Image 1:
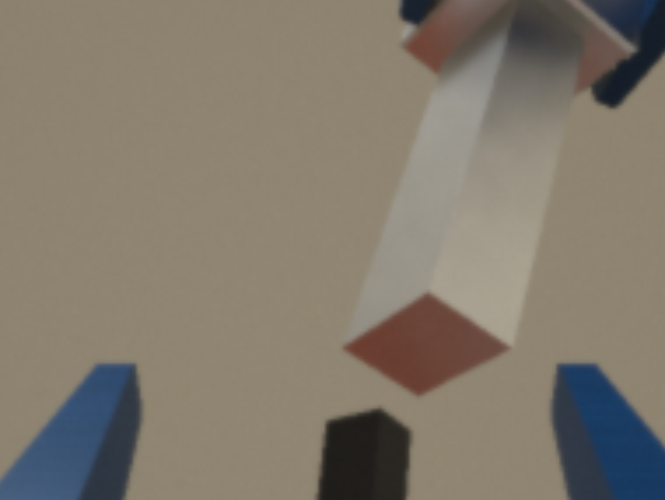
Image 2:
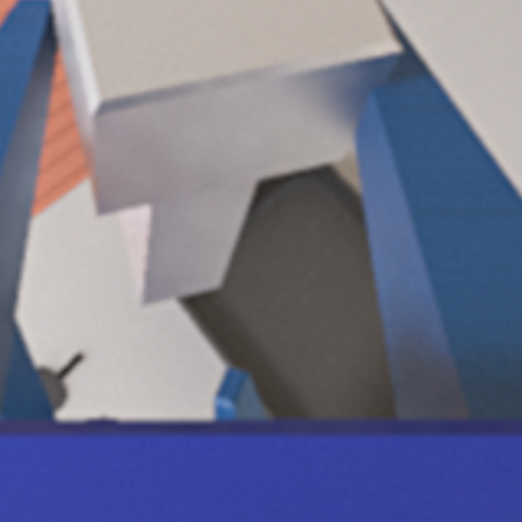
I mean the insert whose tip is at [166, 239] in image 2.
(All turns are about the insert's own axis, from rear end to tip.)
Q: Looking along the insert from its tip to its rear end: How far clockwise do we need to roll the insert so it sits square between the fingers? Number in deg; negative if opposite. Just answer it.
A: -15
